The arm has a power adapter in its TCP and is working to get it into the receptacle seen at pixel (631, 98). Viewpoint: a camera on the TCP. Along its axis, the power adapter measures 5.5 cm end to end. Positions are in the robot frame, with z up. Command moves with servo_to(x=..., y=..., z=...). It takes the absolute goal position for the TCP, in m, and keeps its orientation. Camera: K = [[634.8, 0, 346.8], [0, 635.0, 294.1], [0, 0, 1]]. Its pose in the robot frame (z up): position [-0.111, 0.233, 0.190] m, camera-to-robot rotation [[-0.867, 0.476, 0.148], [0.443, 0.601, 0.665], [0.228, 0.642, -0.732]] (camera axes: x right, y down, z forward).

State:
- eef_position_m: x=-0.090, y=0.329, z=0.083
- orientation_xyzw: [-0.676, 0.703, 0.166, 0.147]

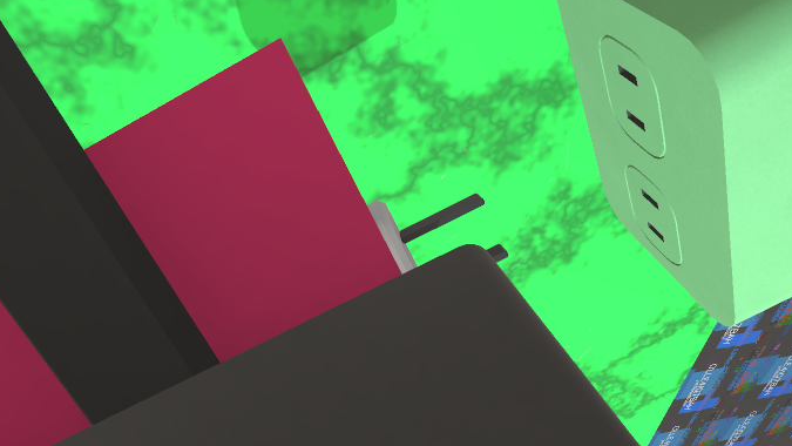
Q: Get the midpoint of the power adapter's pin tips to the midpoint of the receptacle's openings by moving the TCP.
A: servo_to(x=-0.131, y=0.331, z=0.066)
